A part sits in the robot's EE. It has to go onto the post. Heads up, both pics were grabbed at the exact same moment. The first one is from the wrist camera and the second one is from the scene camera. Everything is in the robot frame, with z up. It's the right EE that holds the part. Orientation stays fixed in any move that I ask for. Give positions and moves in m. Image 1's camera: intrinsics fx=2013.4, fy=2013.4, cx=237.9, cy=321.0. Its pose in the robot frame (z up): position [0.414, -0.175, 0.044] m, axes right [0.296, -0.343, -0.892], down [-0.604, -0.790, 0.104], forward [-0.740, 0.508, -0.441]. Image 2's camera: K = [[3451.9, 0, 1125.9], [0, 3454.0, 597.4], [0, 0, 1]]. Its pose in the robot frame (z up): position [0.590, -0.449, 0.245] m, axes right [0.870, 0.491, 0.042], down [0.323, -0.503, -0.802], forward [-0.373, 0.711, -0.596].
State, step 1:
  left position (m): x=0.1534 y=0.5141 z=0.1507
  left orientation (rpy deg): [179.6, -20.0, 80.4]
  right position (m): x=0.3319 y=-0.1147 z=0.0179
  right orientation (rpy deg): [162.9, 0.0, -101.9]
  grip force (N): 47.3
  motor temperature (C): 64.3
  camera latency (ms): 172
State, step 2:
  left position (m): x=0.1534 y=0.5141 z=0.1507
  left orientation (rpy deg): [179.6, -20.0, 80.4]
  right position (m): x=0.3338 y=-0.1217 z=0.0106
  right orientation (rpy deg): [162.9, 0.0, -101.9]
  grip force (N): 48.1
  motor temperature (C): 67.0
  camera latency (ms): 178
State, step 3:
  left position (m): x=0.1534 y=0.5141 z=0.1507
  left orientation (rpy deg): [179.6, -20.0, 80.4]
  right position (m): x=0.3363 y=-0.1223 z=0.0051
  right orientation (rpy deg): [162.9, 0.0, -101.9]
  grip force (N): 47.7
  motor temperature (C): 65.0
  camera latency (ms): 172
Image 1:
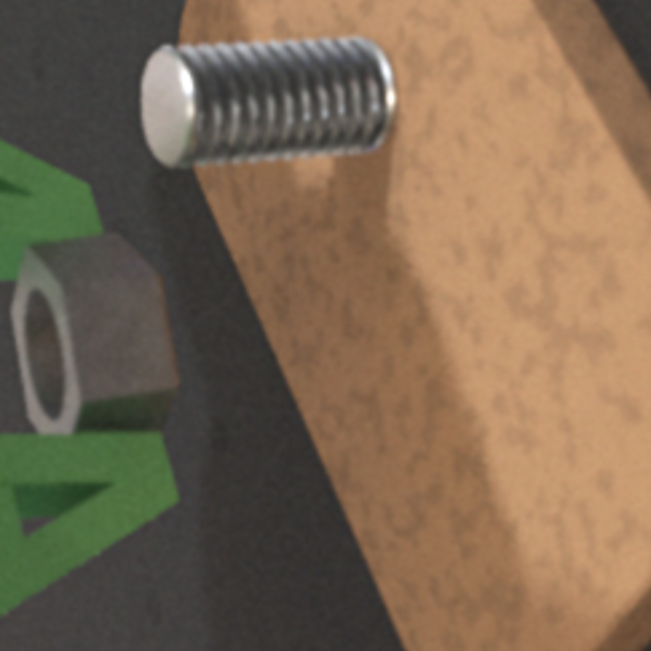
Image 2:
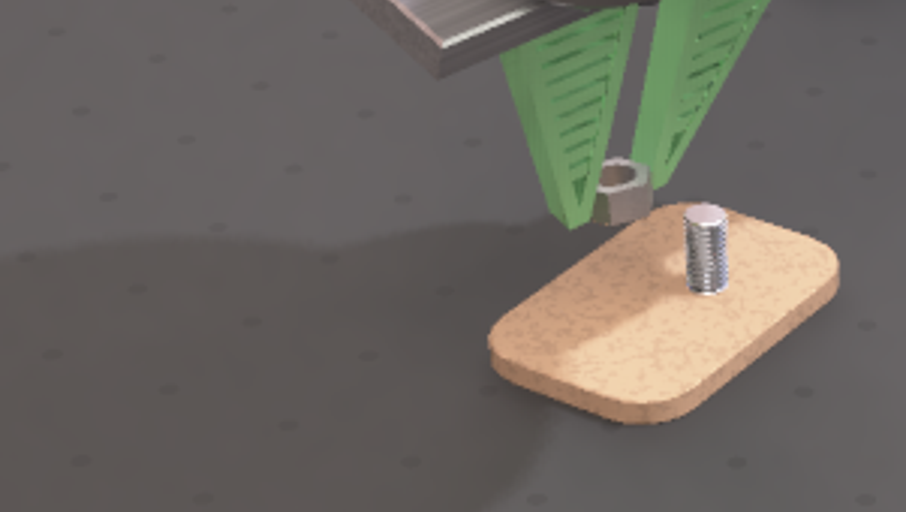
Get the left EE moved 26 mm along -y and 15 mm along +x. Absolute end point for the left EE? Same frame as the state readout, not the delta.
x=0.1684 y=0.4881 z=0.1507
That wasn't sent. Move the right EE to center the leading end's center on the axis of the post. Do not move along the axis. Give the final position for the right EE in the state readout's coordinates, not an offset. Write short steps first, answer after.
Now at x=0.3363 y=-0.1223 z=0.0051
Move by x=0.0100 y=0.0065 z=0.0000
x: 0.3363 + 0.0100 = 0.3463
y: -0.1223 + 0.0065 = -0.1158
z: 0.0051 + 0.0000 = 0.0051
Final answer: x=0.3463 y=-0.1158 z=0.0051
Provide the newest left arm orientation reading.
[179.6, -20.0, 80.4]
